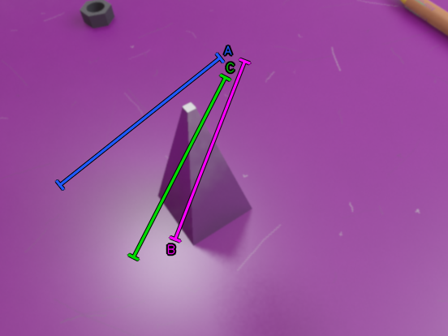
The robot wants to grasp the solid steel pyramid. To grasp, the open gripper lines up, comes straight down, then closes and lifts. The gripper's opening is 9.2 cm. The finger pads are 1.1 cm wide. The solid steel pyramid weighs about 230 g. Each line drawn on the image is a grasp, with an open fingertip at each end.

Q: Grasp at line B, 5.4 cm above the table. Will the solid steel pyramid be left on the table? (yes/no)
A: yes
